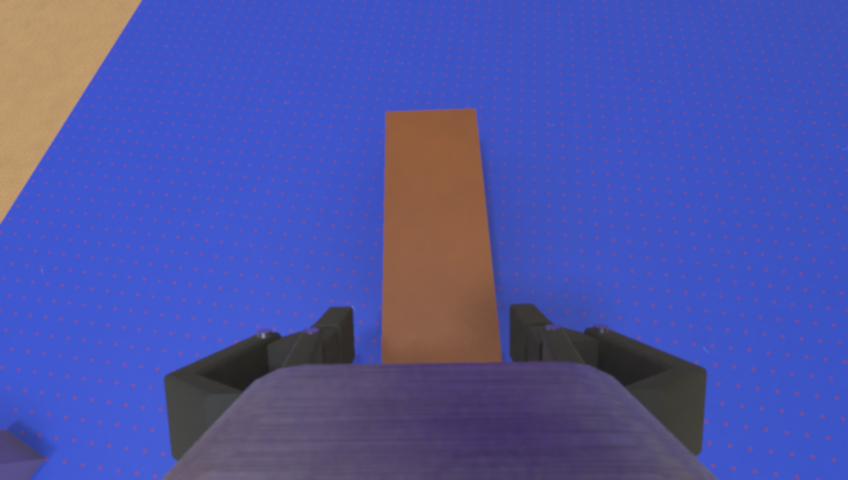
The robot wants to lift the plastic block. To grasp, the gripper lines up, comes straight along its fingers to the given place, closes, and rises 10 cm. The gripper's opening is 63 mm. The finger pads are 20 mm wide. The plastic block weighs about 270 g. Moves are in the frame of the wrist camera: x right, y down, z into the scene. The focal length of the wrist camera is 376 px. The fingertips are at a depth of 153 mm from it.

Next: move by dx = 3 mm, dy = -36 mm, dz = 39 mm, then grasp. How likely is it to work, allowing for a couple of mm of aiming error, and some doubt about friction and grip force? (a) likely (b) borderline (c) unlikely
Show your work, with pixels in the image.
Open fingertips: (374, 244) and (498, 241)
Their height above the table: 30 mm
Way in: clear.
The fingers overlap it by 18 mm from their tips.
Width at the pads: 50 mm
Once gripped, the pads press on it head-on.
Weight: about 270 g
Center of mass: (435, 241)
The pads can hold that.
Answer: a

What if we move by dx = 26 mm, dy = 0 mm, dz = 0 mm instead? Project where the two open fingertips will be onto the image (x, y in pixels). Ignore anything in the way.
(418, 333) and (573, 330)

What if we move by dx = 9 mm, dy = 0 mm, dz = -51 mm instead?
(352, 379) and (586, 376)

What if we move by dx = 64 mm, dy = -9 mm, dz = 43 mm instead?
(493, 295) and (614, 293)

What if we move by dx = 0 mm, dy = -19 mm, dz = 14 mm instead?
(360, 282) and (502, 280)

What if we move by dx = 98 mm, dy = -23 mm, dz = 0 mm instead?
(594, 276) and (750, 274)

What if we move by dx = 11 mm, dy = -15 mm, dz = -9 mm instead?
(378, 300) and (543, 297)

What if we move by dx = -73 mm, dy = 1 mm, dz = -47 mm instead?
(66, 377) and (287, 375)
